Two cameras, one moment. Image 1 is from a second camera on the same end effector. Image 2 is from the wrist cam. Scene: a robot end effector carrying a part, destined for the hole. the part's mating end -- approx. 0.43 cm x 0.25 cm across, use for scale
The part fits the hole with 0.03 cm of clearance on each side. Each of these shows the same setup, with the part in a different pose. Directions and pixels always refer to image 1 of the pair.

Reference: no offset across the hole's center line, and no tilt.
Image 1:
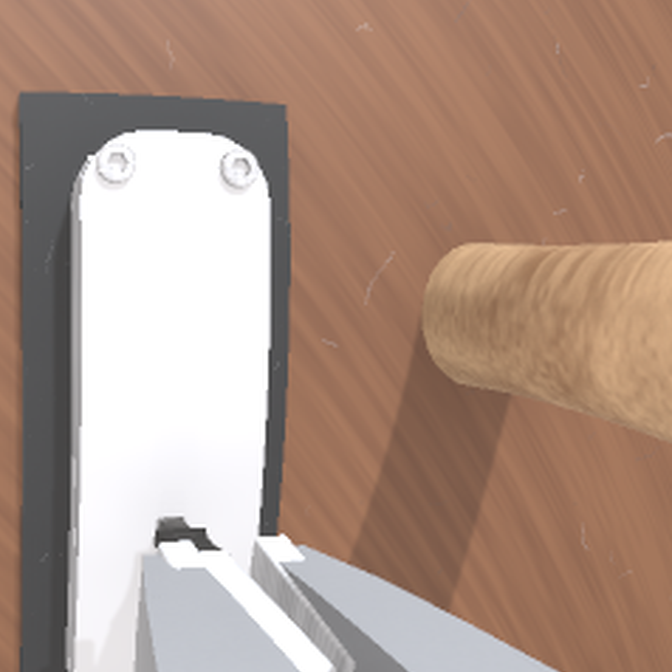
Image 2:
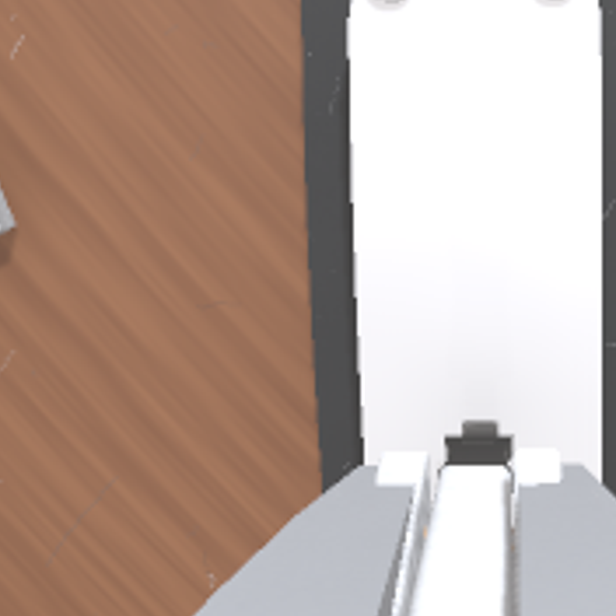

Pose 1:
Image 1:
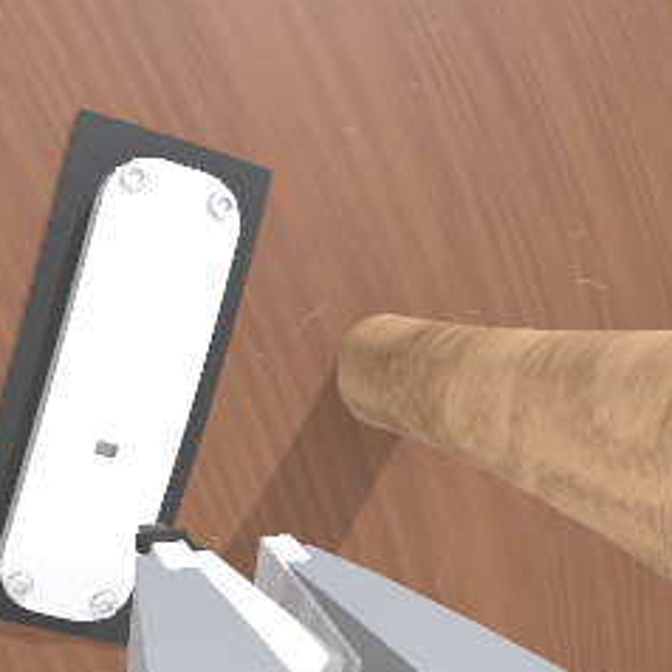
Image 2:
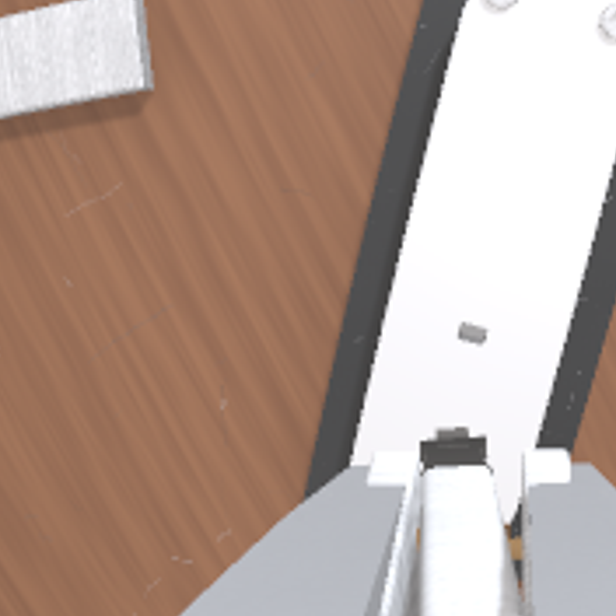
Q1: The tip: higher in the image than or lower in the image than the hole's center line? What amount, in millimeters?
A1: 4 mm lower

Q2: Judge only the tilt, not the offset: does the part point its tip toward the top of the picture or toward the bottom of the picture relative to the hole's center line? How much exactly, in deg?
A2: 1° down

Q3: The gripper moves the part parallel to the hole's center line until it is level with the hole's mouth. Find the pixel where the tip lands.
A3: (101, 466)

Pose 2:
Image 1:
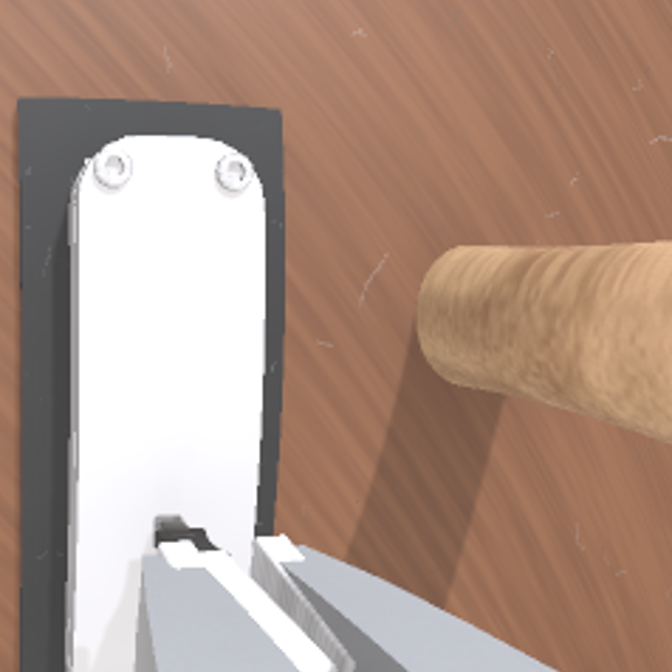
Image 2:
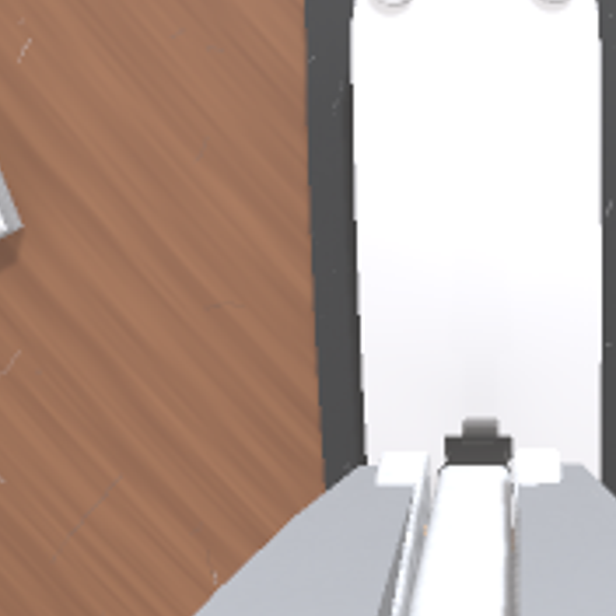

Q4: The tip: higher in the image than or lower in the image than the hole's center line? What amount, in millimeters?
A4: 0 mm

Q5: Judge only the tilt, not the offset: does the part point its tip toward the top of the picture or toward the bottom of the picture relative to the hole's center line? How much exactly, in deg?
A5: 0°

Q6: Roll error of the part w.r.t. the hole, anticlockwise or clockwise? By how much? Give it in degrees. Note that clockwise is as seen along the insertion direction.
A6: 0°

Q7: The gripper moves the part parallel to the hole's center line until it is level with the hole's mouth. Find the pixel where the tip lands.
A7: (167, 523)

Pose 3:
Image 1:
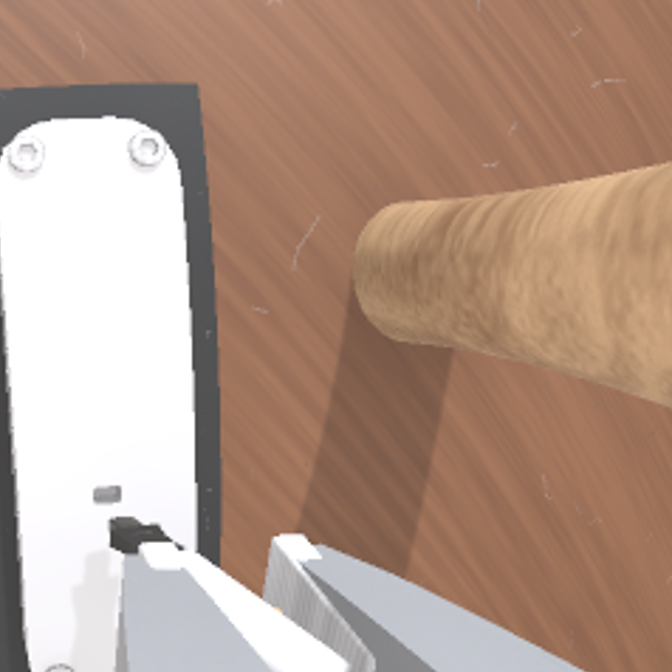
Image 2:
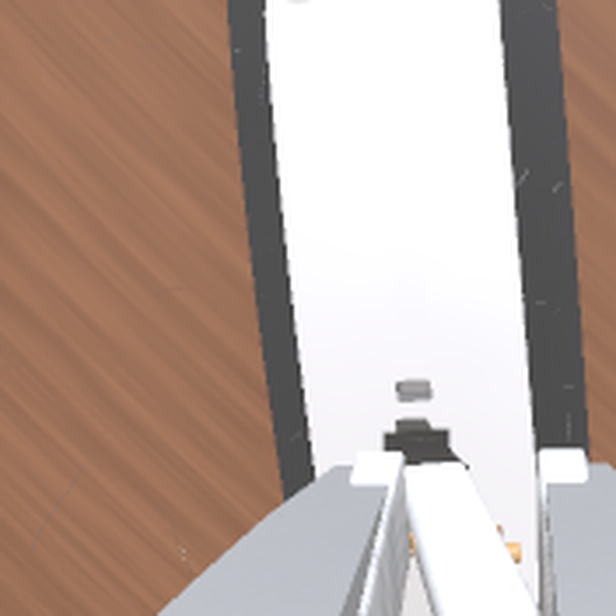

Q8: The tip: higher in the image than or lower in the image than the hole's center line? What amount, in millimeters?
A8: 2 mm lower

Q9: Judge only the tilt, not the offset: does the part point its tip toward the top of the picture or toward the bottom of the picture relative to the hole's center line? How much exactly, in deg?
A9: 2° up

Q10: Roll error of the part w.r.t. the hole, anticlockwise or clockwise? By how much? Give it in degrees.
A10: 4° clockwise

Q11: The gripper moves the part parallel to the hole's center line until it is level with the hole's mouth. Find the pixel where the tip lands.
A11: (109, 507)

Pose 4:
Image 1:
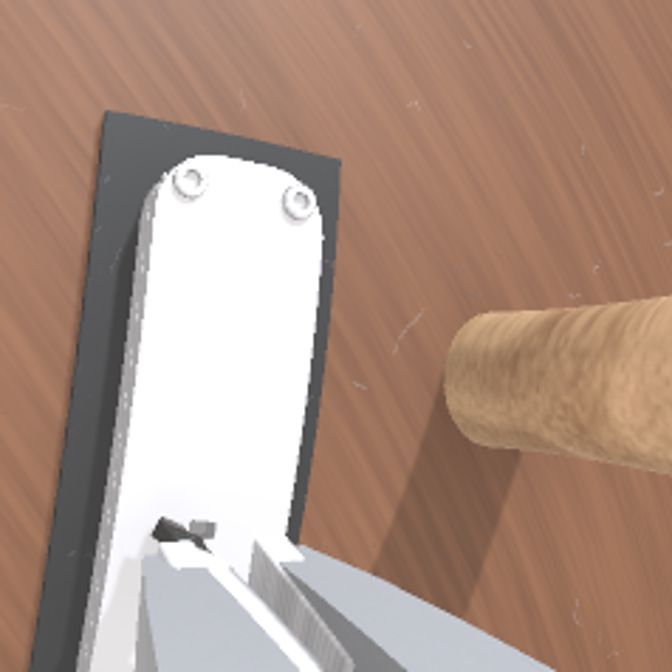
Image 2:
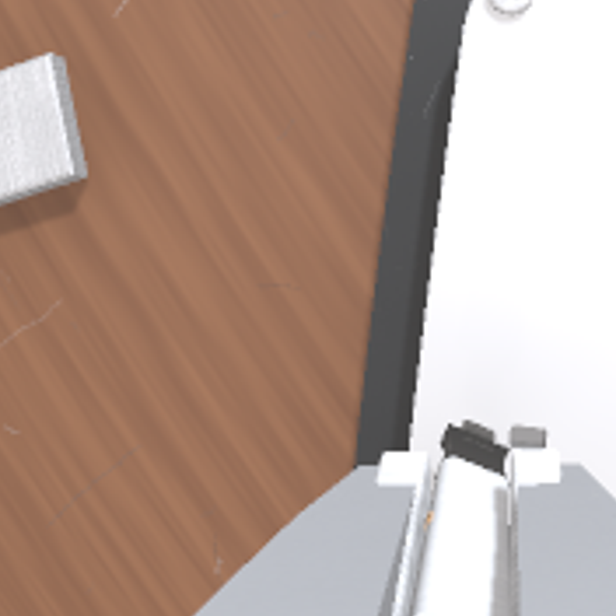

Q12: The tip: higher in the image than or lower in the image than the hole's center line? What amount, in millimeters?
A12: 1 mm higher

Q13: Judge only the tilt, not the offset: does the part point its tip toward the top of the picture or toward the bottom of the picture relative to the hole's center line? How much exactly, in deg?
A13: 7° up

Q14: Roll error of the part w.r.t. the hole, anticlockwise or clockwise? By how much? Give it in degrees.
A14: 16° clockwise

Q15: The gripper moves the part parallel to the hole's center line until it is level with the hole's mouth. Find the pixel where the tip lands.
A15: (164, 523)

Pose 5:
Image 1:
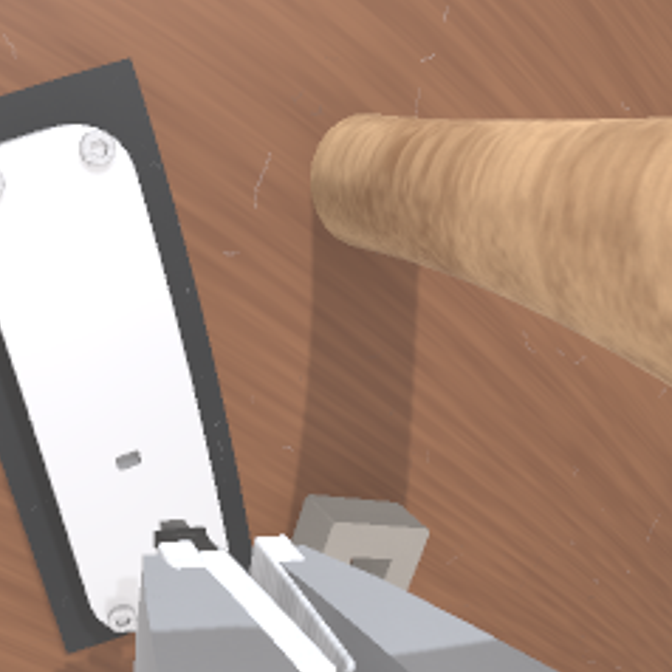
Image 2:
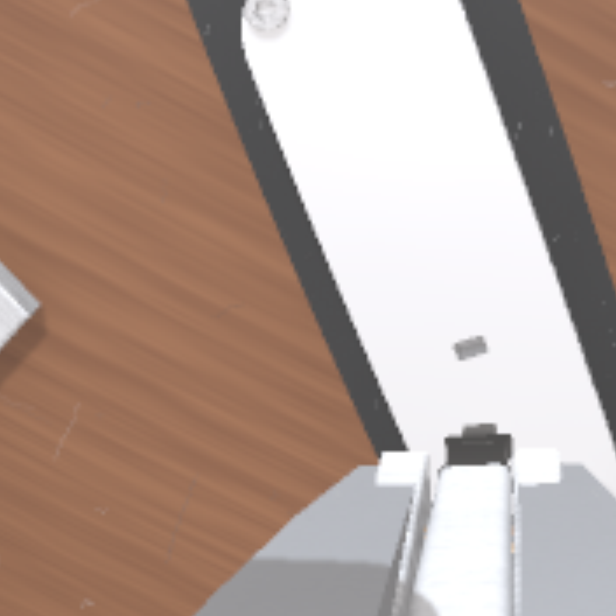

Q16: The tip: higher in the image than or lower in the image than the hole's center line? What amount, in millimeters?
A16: 1 mm lower

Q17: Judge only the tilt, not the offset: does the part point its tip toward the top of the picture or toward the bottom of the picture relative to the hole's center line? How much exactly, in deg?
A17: 10° down

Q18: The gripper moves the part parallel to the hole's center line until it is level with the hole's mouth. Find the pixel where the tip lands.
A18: (133, 465)
